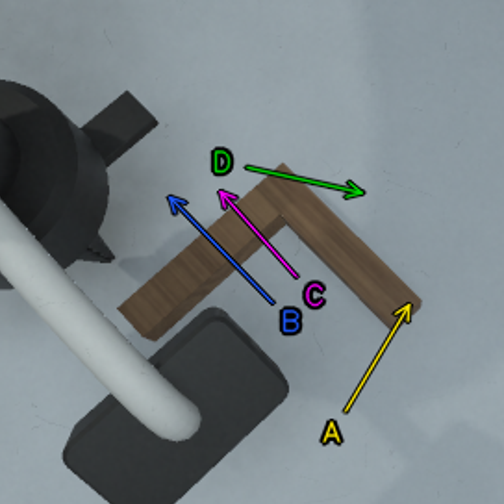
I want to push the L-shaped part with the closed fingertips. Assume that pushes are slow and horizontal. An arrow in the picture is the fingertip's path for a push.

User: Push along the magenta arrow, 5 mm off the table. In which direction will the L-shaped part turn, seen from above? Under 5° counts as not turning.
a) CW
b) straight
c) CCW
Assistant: b
